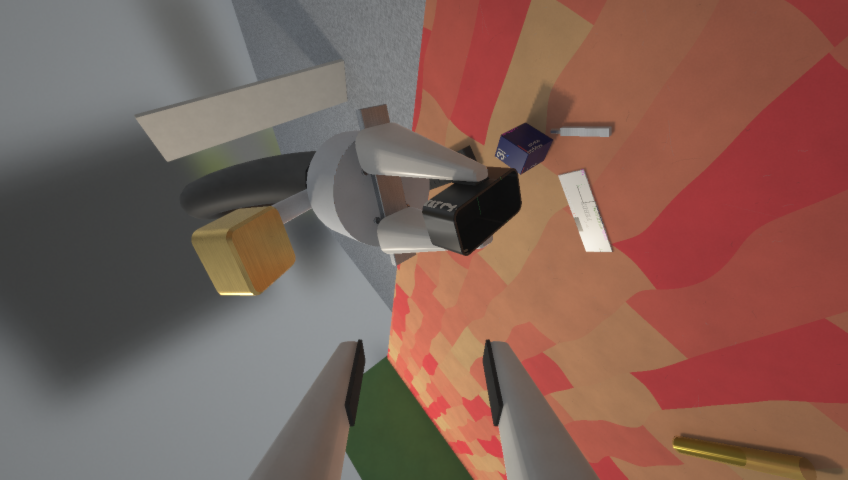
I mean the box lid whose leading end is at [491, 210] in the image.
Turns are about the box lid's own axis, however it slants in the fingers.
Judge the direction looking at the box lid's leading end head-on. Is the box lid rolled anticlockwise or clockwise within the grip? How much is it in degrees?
8° anticlockwise
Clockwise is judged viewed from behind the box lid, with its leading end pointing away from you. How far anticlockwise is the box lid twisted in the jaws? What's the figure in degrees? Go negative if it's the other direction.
-8
